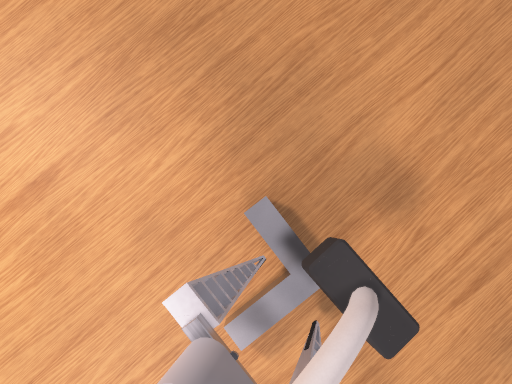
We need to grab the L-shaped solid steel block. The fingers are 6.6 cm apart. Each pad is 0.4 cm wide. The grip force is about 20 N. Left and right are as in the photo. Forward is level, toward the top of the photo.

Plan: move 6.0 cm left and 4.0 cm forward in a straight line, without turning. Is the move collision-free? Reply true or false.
false
